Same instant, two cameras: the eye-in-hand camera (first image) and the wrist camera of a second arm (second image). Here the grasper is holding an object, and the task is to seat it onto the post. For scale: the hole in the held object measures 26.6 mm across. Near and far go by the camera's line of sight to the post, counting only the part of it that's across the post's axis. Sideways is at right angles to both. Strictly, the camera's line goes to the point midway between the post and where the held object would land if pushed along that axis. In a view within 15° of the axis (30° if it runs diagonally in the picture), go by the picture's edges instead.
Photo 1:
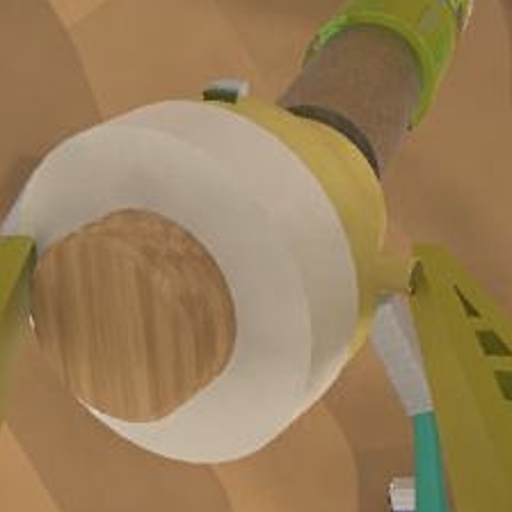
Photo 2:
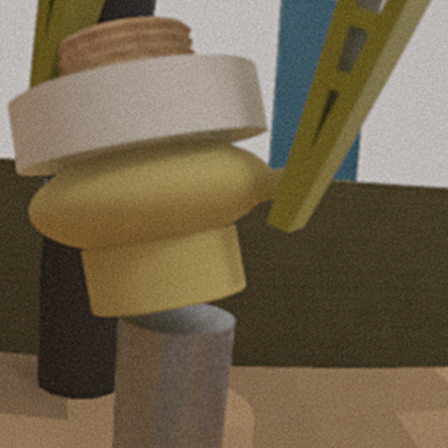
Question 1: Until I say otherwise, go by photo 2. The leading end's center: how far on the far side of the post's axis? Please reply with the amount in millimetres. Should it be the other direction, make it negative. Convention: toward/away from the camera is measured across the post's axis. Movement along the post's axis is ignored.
-3.9

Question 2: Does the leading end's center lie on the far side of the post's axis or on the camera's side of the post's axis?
Camera's side

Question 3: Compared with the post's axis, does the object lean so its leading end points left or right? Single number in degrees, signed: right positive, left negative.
14

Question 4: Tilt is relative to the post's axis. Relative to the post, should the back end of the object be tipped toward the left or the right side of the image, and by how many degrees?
Toward the right side, 14 degrees

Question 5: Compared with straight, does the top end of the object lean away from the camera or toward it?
away

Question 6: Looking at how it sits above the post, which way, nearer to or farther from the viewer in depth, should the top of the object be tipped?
Toward the viewer
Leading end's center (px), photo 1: (302, 207)
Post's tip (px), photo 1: (308, 174)
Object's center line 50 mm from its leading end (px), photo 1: (128, 318)
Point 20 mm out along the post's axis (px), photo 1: (281, 217)
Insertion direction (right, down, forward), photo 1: [0.28, -0.47, 0.84]
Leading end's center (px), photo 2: (169, 299)
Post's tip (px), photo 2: (176, 316)
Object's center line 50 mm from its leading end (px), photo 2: (127, 61)
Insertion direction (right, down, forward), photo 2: [-0.07, 0.99, 0.10]
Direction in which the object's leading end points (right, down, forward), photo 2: [0.17, 0.98, -0.05]
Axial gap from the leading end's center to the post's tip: 4.6 mm
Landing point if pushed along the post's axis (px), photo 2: (167, 320)
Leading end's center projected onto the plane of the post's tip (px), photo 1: (308, 197)
